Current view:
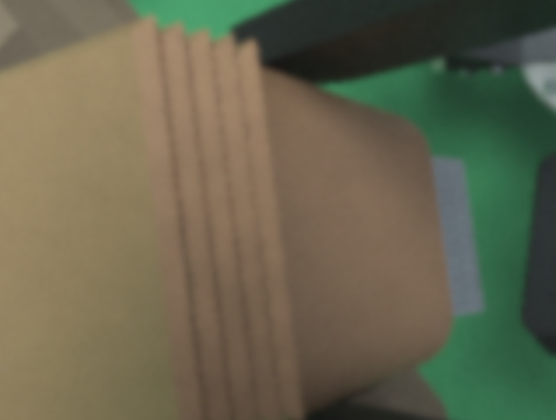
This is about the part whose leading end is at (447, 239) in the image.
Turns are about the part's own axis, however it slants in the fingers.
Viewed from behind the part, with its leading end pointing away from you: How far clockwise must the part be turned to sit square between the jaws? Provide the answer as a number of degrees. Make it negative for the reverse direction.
6.8
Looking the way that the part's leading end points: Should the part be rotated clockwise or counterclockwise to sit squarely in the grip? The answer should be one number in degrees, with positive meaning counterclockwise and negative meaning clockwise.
-6.8
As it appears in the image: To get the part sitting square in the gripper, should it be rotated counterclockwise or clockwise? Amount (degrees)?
6.8 degrees clockwise
